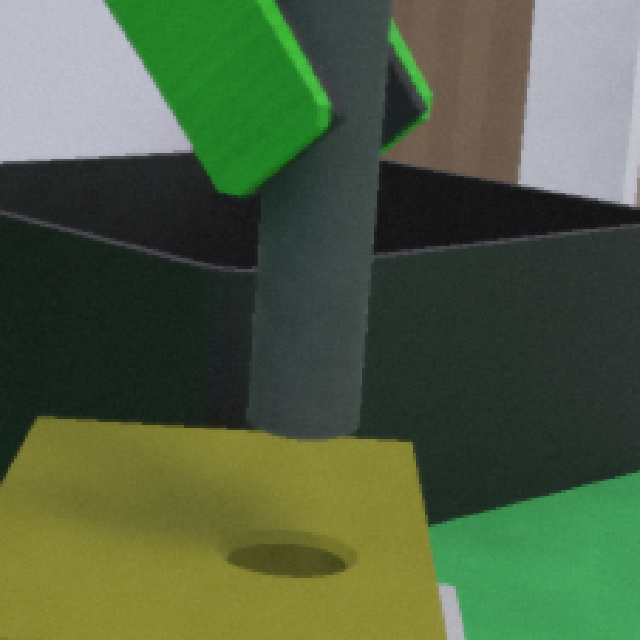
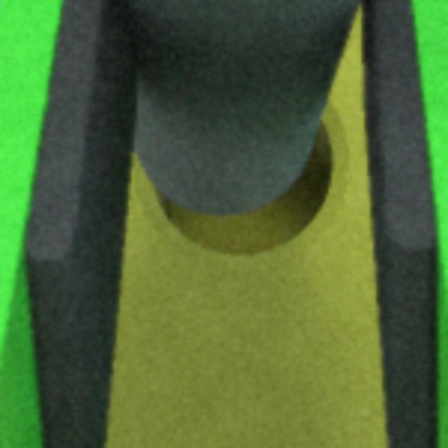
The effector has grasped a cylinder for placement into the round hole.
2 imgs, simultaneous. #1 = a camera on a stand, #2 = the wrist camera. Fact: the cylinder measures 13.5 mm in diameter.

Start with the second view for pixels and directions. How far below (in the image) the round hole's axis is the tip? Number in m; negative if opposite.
-0.0004
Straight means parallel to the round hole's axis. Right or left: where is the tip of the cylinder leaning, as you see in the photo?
left
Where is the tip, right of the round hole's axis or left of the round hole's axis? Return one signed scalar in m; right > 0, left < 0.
-0.0008
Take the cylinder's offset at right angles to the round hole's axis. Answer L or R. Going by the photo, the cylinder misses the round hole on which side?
L
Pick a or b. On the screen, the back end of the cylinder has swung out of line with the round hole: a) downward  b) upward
b
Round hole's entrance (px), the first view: [287, 552]
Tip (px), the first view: [303, 420]
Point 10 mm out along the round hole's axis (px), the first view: [292, 474]
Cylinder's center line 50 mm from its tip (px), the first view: [332, 8]
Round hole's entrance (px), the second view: [241, 161]
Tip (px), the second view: [222, 125]
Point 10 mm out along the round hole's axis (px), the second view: [236, 144]
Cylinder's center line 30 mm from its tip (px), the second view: [237, 27]
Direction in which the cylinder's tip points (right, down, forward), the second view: [-0.07, 0.29, 0.95]
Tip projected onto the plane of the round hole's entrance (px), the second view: [230, 156]
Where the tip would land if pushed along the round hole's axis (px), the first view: [294, 552]
